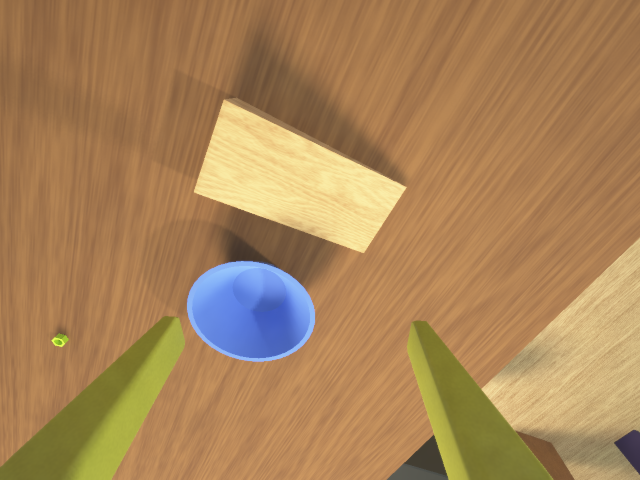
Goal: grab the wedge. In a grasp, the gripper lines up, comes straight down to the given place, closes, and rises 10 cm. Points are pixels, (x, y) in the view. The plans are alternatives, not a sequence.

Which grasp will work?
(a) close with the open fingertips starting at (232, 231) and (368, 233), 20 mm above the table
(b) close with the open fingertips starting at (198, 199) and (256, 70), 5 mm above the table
(b)

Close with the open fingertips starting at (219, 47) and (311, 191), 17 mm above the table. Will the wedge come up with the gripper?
No.

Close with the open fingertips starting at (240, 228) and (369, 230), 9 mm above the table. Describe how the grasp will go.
It slips out as the fingers close.

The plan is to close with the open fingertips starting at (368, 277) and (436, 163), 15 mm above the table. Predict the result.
The fingers miss it, and close on air.

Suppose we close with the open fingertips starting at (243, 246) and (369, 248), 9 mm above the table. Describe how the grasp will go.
A finger hits the bowl on the way in.

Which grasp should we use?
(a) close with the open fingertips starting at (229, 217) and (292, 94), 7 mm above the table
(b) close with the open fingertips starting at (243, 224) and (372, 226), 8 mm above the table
(a)
